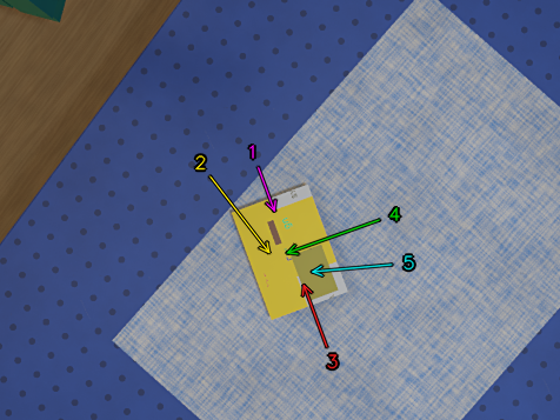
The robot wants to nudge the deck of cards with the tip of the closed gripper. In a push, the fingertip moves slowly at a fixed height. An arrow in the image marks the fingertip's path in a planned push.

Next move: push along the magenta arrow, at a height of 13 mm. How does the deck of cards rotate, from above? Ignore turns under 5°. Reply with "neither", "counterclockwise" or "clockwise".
neither
